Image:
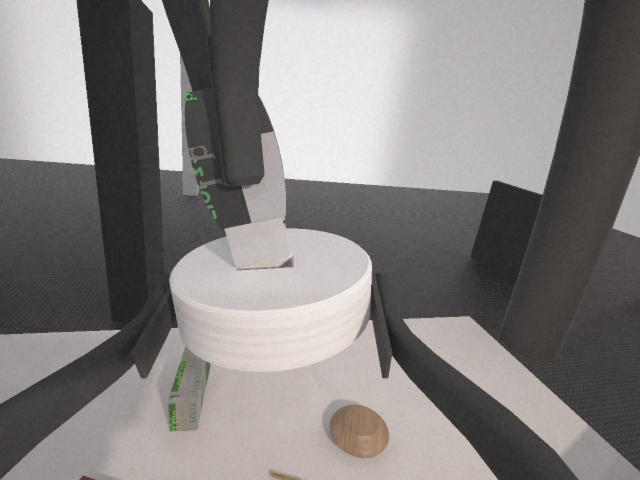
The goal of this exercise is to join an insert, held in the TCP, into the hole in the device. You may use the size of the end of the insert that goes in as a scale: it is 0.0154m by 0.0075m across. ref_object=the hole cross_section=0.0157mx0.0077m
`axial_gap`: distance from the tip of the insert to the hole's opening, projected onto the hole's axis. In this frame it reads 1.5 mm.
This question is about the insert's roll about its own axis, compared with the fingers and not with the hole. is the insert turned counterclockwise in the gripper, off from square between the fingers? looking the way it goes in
no
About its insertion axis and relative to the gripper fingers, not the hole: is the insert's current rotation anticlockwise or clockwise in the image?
clockwise
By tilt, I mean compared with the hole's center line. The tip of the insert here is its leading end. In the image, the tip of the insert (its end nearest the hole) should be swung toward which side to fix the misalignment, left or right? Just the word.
left
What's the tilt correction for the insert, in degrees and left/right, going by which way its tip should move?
9° left
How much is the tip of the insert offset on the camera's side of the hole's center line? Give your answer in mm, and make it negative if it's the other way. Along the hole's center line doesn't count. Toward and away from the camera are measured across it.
0.1
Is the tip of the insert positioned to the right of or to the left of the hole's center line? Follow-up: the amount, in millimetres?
0.1 mm right
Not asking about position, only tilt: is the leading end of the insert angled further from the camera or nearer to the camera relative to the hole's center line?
Nearer
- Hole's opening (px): (264, 262)
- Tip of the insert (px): (264, 257)
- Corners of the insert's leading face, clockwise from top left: (240, 258), (289, 248), (289, 256), (237, 267)
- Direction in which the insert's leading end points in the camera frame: [0.19, 0.93, 0.33]
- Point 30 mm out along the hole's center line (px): (255, 155)
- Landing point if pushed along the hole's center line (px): (264, 262)
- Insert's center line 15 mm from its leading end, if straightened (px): (259, 206)
